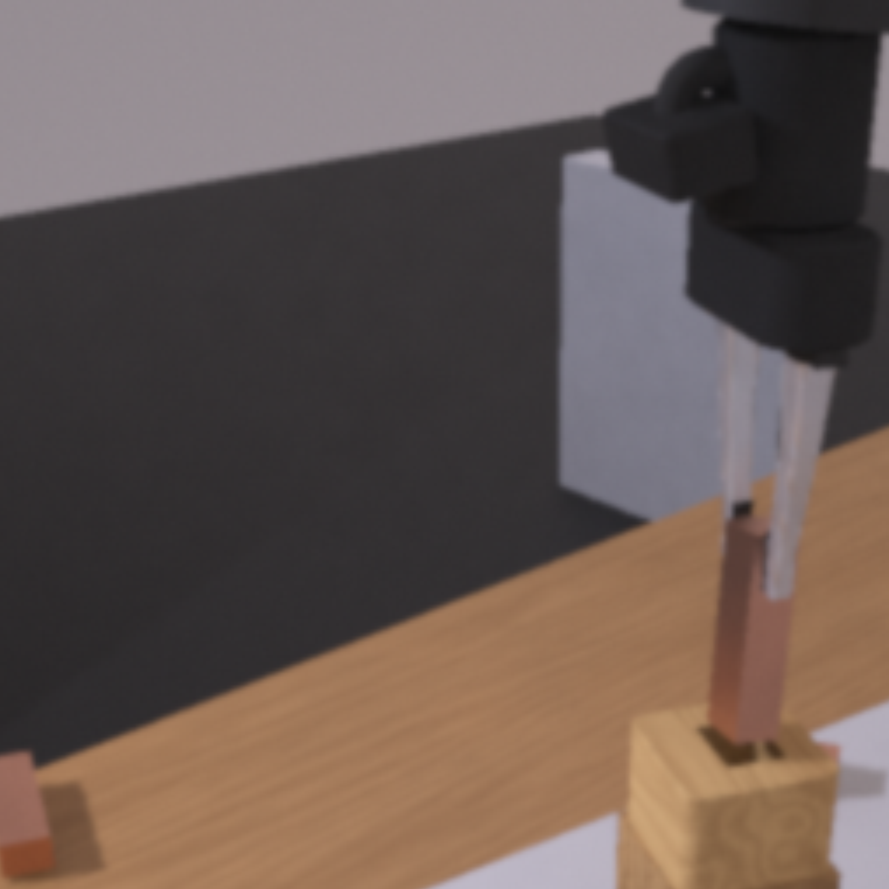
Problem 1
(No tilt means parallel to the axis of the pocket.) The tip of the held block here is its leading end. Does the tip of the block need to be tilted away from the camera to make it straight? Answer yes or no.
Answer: yes
